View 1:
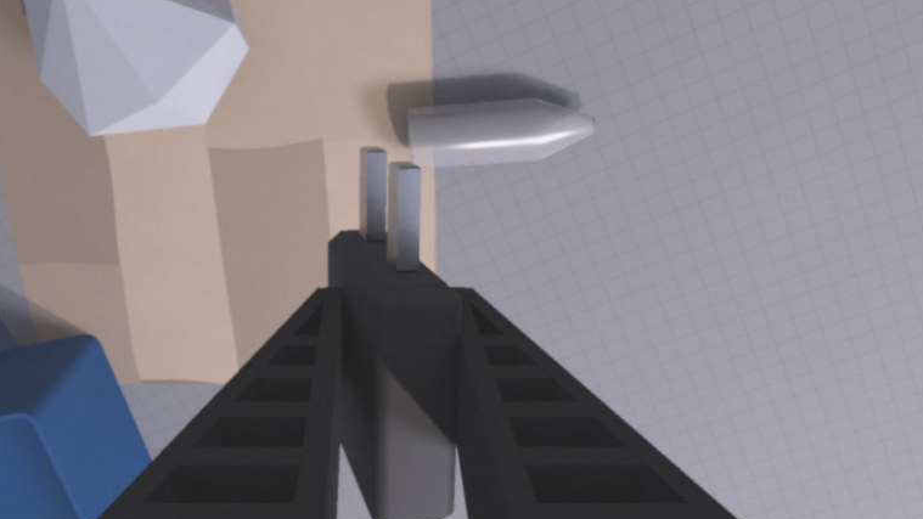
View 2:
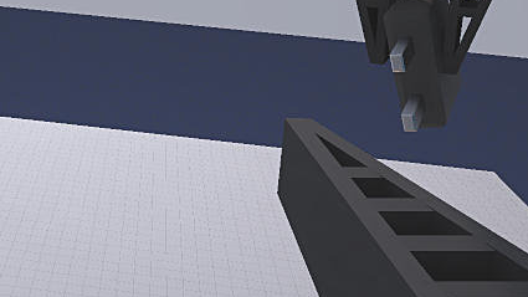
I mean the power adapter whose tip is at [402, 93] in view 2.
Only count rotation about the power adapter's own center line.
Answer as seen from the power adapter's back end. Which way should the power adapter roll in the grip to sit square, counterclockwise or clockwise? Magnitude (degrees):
counterclockwise, 14 deg
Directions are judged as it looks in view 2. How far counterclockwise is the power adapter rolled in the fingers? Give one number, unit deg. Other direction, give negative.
14
